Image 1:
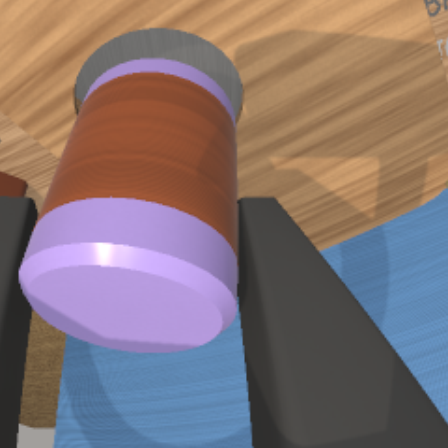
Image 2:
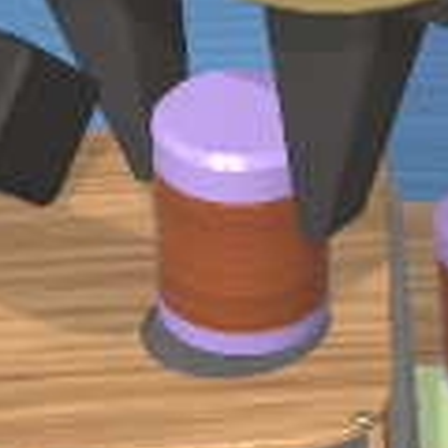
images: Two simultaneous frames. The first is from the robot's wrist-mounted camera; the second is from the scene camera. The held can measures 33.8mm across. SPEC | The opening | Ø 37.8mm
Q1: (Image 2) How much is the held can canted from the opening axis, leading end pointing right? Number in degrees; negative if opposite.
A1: -4
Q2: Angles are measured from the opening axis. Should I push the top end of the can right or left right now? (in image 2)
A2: Left
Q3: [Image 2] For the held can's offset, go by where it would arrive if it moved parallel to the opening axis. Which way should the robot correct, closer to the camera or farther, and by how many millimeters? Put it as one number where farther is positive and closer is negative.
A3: -2.1 mm
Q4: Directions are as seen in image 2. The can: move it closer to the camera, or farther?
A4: Closer
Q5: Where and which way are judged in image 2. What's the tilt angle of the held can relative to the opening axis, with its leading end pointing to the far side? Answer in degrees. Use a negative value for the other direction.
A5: 4
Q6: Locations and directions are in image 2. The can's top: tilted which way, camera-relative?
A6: Toward the camera.
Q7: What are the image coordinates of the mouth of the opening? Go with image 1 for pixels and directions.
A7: (158, 104)
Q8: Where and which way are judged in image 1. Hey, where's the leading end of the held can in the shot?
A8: (158, 119)
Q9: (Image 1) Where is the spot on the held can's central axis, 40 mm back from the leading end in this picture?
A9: (130, 277)
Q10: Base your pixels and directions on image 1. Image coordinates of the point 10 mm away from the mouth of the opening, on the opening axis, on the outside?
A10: (158, 134)
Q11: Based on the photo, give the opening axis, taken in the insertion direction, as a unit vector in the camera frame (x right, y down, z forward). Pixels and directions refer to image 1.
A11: [0.03, -0.70, 0.71]
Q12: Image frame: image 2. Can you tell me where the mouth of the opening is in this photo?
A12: (235, 324)
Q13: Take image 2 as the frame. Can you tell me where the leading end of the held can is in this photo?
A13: (243, 310)
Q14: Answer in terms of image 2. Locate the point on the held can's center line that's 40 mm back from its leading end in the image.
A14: (241, 142)
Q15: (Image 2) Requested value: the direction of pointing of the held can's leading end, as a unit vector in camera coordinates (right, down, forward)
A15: [0.00, 0.80, 0.60]
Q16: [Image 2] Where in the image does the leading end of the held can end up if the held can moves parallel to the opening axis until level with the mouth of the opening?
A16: (244, 317)
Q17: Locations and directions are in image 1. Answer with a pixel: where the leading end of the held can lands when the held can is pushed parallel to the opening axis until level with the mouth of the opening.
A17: (158, 114)
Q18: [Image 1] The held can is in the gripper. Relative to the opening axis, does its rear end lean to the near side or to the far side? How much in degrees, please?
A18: 0°
